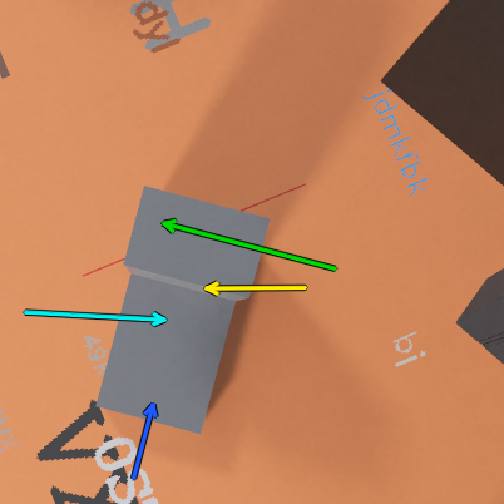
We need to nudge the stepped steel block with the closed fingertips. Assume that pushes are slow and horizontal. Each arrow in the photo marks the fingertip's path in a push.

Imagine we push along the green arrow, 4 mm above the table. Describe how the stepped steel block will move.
It slides, and turns counterclockwise by about 55° (seen from above).
